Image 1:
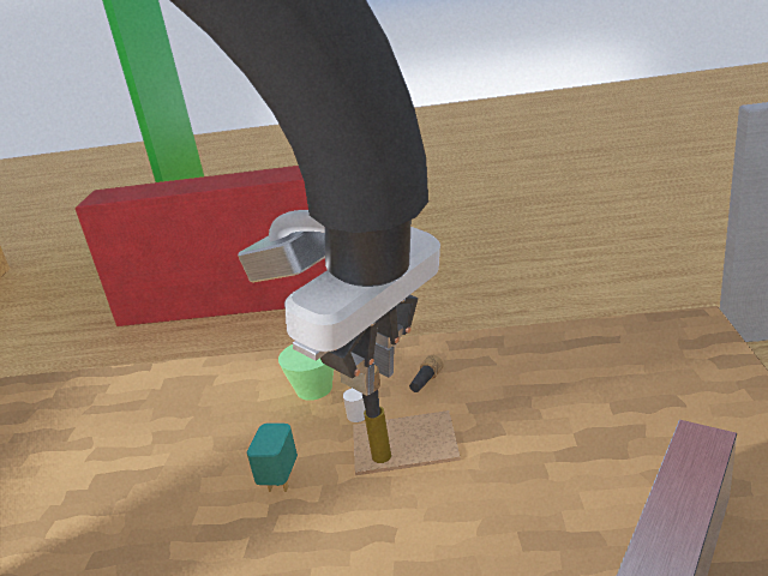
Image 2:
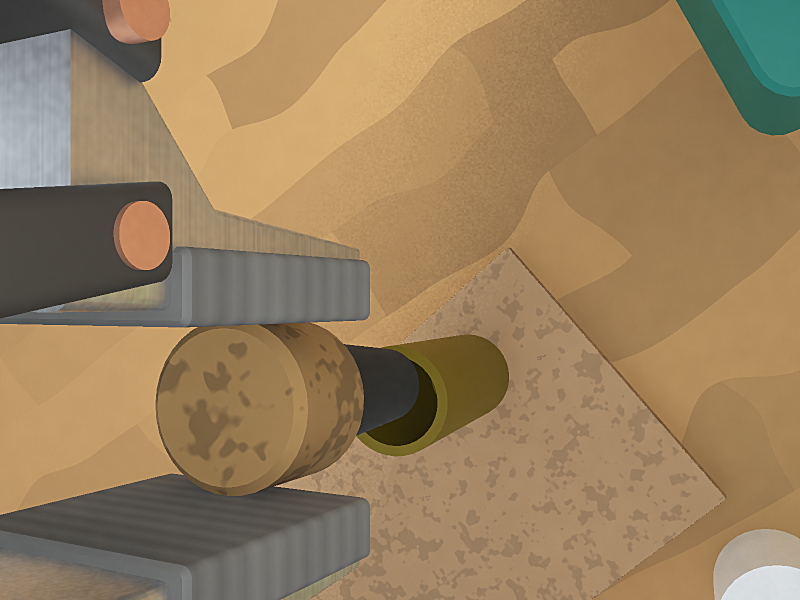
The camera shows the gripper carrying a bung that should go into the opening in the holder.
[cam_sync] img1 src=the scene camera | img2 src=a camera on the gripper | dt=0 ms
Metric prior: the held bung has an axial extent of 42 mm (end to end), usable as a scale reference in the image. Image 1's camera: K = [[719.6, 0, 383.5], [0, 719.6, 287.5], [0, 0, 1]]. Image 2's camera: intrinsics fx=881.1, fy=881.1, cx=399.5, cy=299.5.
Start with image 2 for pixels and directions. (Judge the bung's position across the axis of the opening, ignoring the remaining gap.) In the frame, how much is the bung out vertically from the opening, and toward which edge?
2.6 mm, toward the top edge
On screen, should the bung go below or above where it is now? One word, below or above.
below
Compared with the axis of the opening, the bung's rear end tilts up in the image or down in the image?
up
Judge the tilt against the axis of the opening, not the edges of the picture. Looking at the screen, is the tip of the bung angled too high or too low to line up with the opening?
Too low
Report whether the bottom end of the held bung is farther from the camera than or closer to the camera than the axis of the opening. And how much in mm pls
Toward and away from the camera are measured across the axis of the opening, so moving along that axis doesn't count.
0.4 mm farther
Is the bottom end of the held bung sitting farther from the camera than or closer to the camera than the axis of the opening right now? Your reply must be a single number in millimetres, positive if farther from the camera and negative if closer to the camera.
0.4
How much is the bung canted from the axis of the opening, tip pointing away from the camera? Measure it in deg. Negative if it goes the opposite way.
-2
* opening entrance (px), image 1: (373, 411)
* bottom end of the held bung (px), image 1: (373, 413)
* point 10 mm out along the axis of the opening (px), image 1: (372, 401)
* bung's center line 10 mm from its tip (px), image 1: (371, 403)
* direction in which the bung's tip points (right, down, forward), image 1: [0.11, 0.85, 0.52]
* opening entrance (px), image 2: (394, 401)
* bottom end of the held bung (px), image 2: (385, 384)
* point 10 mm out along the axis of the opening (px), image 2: (370, 409)
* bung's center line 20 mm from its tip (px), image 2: (322, 393)
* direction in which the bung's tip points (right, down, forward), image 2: [0.36, 0.04, 0.93]
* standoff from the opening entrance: 0.5 mm
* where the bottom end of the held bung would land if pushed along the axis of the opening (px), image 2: (386, 384)
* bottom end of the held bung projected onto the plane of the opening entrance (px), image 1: (373, 414)
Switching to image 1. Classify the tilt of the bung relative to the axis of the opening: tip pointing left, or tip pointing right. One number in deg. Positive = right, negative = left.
-1
